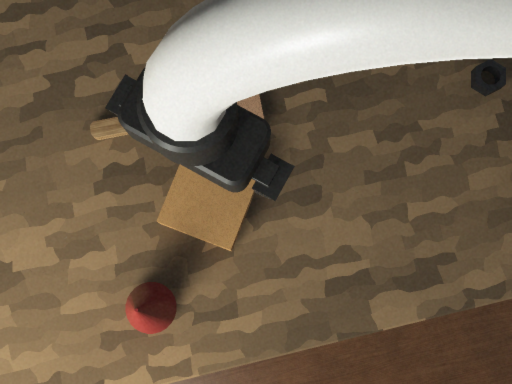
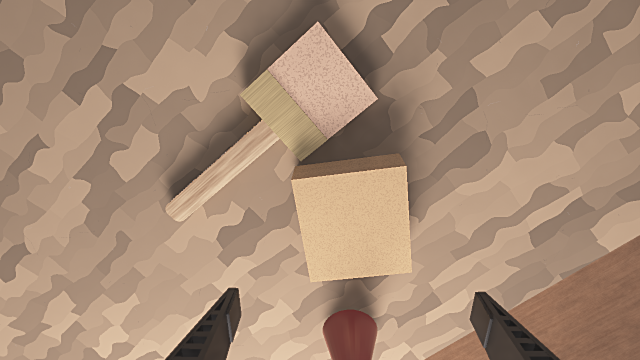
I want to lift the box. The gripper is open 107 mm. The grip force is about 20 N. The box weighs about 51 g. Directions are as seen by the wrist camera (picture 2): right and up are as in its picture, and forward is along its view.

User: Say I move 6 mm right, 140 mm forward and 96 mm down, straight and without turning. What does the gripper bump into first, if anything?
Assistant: Nothing
